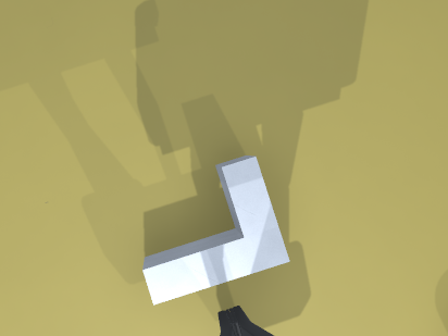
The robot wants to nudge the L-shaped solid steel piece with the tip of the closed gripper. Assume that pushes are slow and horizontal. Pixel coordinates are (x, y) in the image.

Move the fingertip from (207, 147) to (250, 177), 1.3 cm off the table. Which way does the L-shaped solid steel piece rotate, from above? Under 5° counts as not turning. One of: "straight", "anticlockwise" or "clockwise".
clockwise

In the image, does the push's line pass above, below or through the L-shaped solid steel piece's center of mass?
Above it

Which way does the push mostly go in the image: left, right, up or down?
right
